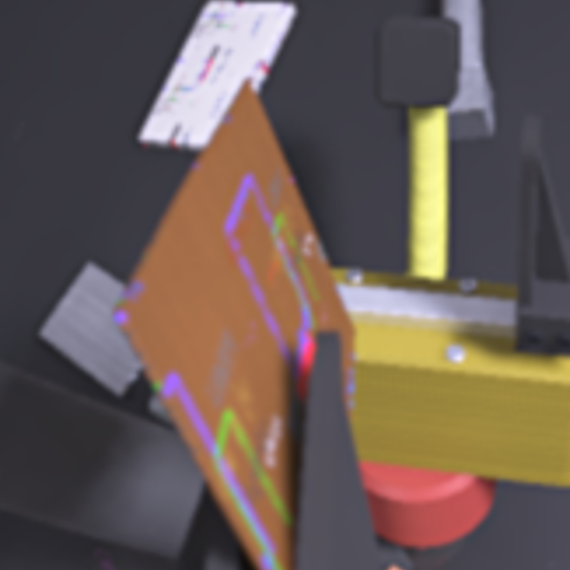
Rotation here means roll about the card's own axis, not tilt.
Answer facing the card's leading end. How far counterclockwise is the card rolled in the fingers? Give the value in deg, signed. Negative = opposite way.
-19
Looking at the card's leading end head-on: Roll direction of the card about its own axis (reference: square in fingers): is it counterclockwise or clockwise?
clockwise
